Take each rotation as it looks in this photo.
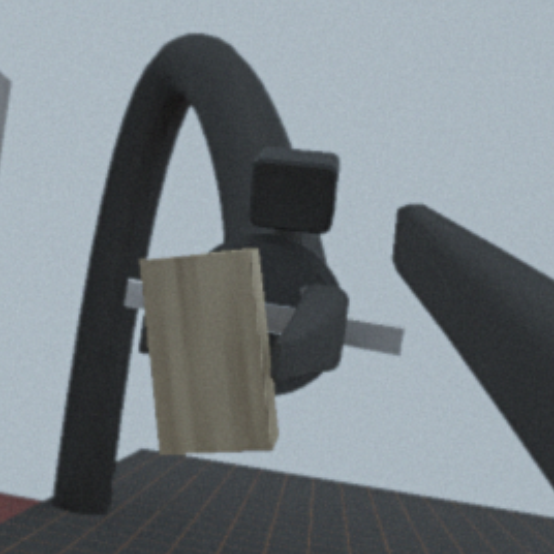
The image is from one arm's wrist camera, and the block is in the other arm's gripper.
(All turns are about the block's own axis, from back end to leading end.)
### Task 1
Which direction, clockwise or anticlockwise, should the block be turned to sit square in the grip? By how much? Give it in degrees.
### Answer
14.8° clockwise
